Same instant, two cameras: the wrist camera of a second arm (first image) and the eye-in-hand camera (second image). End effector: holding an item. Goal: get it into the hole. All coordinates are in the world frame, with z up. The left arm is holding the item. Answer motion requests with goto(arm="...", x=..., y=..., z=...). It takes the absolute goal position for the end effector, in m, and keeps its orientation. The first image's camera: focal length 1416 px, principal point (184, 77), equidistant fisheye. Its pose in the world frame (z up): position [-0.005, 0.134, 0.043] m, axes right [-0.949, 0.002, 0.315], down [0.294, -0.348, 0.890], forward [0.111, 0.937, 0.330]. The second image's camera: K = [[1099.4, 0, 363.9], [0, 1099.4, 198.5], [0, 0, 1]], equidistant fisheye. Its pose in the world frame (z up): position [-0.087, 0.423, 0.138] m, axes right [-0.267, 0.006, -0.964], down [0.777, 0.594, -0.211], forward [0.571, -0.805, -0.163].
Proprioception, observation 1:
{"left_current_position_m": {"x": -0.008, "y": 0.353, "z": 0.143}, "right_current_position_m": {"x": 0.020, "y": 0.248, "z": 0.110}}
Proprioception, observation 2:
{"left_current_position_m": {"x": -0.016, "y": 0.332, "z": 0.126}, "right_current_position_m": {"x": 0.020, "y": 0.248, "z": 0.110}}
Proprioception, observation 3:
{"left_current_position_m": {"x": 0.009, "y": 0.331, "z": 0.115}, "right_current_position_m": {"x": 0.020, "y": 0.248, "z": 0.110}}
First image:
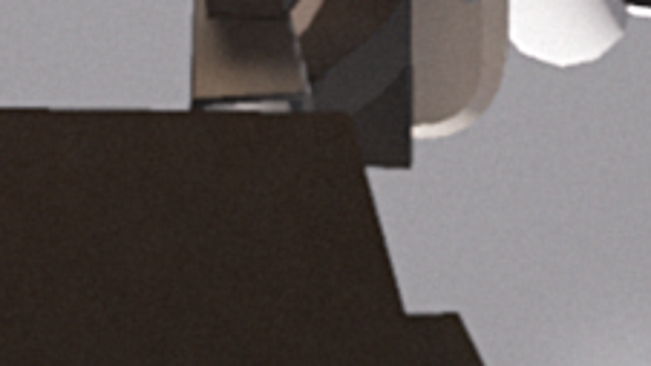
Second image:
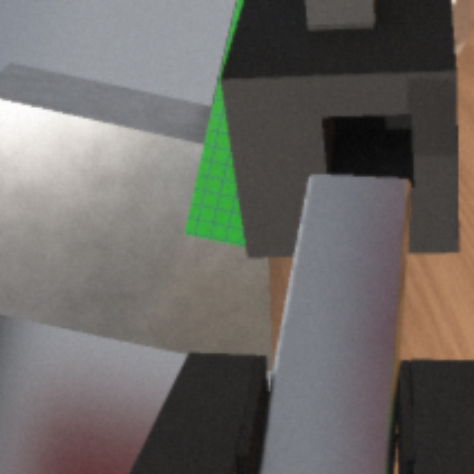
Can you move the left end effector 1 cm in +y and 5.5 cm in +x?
goto(arm="left", x=0.064, y=0.341, z=0.115)

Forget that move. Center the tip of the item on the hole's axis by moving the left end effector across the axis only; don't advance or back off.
goto(arm="left", x=0.016, y=0.331, z=0.112)
